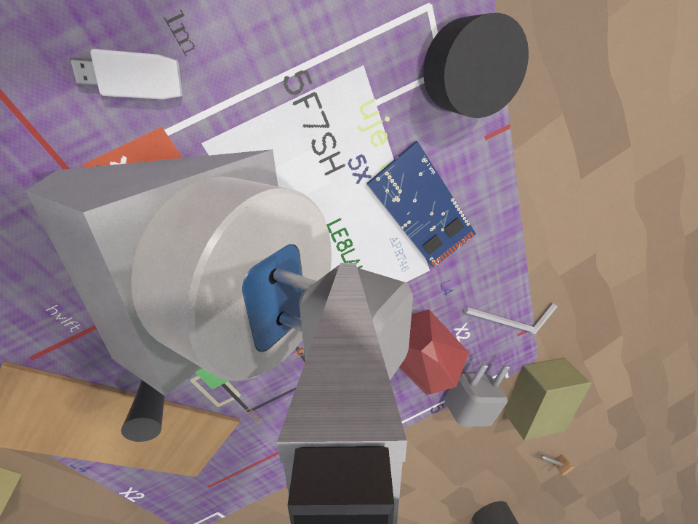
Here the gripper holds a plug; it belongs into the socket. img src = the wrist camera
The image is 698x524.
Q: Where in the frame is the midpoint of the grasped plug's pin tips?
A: [279, 296]
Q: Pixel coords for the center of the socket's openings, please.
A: [278, 298]
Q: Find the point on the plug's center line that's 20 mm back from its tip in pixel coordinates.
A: [323, 313]
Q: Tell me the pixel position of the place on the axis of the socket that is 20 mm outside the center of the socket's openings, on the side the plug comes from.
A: [322, 315]
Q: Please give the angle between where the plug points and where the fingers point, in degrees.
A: 57.4
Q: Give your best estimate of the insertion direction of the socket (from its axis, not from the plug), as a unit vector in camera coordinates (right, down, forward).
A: [-0.84, -0.25, 0.48]
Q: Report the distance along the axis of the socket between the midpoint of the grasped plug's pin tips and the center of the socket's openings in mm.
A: 0 mm
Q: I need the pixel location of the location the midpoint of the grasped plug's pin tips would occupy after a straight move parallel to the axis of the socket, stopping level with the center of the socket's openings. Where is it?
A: [279, 296]
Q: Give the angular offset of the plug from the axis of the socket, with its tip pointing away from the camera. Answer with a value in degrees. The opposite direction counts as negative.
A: 0.0
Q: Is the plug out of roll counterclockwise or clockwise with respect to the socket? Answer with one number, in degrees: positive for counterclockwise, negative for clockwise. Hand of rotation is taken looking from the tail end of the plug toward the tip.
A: -2.2
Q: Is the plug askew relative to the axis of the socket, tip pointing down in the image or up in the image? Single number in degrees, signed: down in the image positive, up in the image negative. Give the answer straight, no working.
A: 0.0
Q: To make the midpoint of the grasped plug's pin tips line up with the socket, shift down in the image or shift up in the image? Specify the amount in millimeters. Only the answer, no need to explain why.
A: 1 mm down
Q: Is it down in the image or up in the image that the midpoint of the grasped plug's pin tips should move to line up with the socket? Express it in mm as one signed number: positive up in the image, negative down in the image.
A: -1
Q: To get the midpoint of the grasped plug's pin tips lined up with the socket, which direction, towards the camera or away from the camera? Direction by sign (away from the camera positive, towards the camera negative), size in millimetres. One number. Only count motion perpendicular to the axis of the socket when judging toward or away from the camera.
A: 0
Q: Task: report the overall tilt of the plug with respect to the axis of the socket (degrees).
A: 0.0
